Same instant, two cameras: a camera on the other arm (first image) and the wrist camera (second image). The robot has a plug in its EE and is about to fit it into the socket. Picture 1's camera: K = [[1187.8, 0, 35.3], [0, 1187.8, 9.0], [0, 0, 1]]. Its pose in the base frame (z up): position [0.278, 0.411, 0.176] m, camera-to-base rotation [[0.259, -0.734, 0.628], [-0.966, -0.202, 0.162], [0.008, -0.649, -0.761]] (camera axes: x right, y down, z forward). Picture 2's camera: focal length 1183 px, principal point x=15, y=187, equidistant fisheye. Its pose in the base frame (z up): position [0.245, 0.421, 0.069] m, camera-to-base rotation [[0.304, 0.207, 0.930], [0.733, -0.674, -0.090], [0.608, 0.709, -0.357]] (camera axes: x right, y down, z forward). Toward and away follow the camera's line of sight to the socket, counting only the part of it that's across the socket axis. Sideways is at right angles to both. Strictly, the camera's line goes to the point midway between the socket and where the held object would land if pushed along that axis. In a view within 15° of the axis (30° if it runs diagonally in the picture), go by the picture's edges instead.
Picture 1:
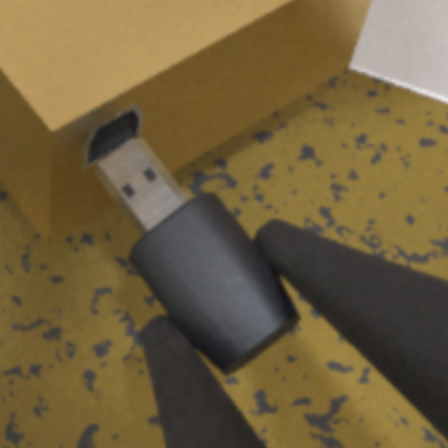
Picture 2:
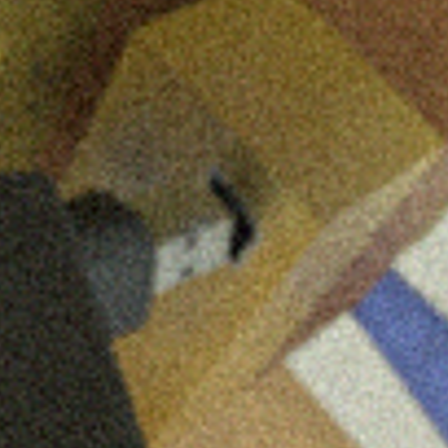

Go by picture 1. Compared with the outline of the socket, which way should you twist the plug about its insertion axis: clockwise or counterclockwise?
Twist it clockwise.
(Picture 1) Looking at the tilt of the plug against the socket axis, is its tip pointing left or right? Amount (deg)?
3° right
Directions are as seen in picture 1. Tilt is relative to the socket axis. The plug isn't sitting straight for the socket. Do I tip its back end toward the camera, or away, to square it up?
Toward
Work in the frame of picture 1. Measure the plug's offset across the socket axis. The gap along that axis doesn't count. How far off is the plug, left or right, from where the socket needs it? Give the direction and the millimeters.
1 mm left
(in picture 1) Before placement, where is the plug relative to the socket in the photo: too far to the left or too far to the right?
It's too far to the left.
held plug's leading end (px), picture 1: x=119, y=156
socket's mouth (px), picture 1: x=113, y=134
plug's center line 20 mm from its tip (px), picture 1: x=208, y=275
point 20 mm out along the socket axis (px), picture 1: x=205, y=242
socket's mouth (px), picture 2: x=223, y=222
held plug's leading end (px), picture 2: x=206, y=223
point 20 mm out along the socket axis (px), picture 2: x=91, y=300
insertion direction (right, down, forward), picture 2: [0.75, -0.37, 0.55]
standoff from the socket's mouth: 3 mm
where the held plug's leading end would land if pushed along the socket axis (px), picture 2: x=225, y=212
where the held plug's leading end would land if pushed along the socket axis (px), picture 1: x=106, y=140
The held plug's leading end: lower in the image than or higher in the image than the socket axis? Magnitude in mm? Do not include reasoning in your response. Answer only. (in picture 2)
1 mm higher
